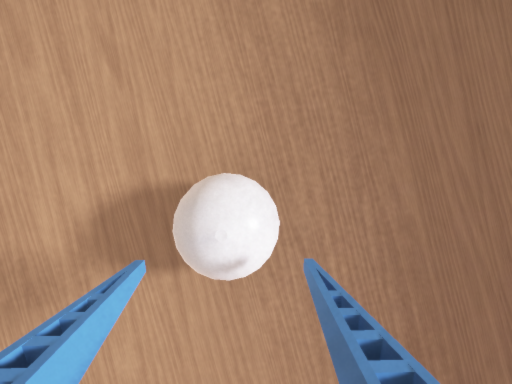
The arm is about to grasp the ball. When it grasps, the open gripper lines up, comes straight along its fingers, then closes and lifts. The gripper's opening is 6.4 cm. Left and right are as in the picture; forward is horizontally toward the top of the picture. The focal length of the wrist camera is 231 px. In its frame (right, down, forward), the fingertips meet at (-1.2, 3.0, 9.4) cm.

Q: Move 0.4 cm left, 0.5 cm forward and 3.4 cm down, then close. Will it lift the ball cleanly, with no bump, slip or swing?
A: Yes.

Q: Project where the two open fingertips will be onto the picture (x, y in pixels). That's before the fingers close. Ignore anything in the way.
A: (165, 235) and (281, 235)

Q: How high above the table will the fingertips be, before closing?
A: 3.6 cm

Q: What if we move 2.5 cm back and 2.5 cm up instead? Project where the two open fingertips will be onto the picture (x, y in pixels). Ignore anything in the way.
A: (108, 377) and (323, 372)

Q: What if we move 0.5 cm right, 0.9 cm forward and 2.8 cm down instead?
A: (179, 230) and (301, 229)

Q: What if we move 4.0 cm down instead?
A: (176, 242) and (287, 241)

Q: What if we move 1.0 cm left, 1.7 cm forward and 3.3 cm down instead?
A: (153, 214) and (271, 213)
